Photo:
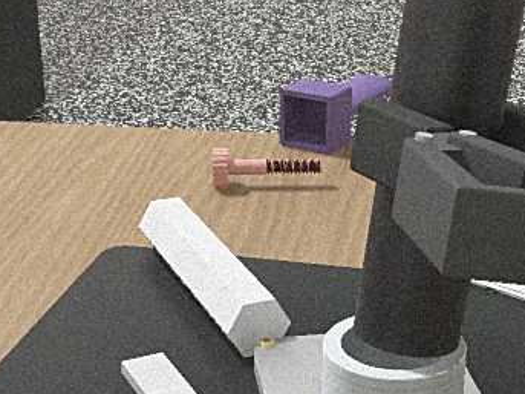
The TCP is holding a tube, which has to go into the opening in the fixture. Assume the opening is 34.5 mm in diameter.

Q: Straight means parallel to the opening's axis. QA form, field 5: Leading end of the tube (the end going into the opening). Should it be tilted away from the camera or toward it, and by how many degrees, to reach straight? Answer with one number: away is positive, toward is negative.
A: 5°

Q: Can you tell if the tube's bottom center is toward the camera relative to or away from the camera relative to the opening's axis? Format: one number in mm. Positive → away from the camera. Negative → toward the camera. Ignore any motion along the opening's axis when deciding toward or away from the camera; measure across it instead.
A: 1.4

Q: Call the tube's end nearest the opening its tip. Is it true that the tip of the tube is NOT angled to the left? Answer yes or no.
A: no

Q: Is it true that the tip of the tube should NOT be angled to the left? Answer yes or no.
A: yes

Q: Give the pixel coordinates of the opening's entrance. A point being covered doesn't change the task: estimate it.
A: (394, 343)

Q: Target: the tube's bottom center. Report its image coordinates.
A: (405, 334)

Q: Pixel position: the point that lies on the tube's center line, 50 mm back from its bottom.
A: (432, 183)

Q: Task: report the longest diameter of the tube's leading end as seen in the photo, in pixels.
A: 107 px

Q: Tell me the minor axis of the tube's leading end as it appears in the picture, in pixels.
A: 41 px

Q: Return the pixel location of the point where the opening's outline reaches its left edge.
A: (340, 340)

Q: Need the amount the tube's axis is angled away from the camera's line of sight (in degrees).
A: 68°

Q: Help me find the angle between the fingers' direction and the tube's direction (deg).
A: 90°

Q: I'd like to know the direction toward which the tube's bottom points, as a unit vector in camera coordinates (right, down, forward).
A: [-0.14, 0.92, 0.36]

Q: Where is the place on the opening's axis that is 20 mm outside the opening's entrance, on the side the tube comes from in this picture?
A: (397, 286)

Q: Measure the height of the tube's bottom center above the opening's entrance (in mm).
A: 2.6 mm

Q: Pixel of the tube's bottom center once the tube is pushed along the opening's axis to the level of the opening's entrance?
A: (405, 341)
